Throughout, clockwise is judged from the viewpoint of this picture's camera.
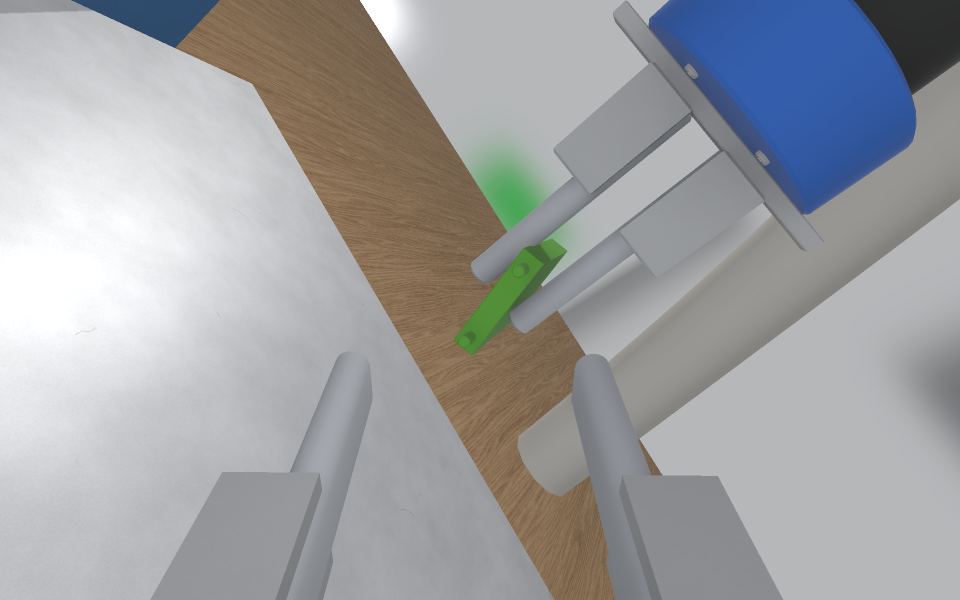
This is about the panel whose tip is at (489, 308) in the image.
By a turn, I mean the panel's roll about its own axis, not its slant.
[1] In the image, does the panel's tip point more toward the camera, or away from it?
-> Toward
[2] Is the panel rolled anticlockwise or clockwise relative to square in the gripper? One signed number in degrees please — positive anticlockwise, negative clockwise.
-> 13
